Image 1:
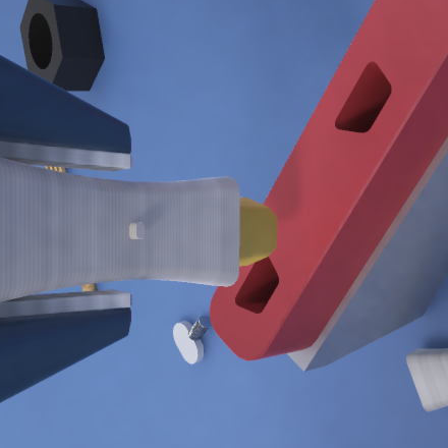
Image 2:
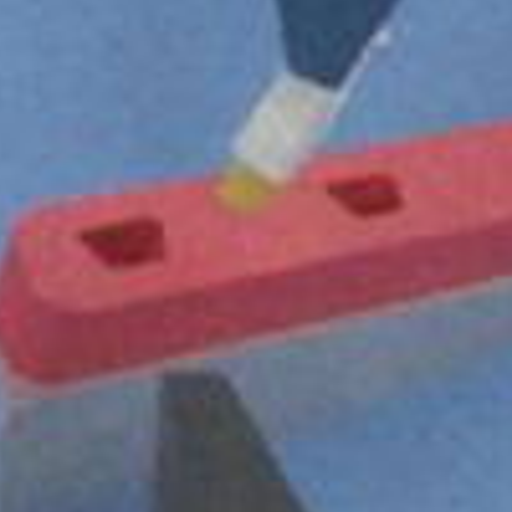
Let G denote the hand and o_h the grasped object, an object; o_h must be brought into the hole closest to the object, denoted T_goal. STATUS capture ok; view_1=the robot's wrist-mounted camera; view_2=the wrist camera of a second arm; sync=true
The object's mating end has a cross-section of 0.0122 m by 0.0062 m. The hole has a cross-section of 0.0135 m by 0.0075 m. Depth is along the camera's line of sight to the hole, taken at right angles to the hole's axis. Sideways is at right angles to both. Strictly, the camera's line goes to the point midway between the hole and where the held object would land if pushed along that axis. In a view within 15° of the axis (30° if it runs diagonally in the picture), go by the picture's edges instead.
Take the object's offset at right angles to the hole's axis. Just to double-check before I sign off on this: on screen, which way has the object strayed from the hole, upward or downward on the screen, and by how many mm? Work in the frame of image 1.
Upward, 10 mm

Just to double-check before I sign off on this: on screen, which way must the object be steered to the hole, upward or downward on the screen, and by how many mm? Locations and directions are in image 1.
Downward, 10 mm

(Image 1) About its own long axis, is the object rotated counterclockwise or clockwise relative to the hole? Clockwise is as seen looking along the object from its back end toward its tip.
counterclockwise

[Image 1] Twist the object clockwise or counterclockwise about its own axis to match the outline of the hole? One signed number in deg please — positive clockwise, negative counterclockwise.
34

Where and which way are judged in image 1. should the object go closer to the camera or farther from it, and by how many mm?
farther from the camera, 10 mm

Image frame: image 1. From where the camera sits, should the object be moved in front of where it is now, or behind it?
behind

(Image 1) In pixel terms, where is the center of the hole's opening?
[258, 286]

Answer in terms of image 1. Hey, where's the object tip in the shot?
[267, 231]

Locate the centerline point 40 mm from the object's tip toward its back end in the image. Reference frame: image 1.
[71, 230]

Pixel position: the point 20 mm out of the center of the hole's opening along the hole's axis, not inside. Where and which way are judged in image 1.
[186, 290]

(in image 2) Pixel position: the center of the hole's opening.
[128, 243]

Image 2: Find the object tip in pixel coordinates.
[248, 191]

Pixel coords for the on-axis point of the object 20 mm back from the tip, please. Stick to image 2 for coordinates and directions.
[307, 93]

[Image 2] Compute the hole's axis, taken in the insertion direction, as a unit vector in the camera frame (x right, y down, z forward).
[-0.23, 0.66, 0.72]

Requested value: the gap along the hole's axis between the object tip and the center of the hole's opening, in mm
10 mm

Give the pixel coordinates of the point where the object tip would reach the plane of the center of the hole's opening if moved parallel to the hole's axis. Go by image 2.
[222, 236]

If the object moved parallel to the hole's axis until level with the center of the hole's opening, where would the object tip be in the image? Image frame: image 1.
[298, 233]

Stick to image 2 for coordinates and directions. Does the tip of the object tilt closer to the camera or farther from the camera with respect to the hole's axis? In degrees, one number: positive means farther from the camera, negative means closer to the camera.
2
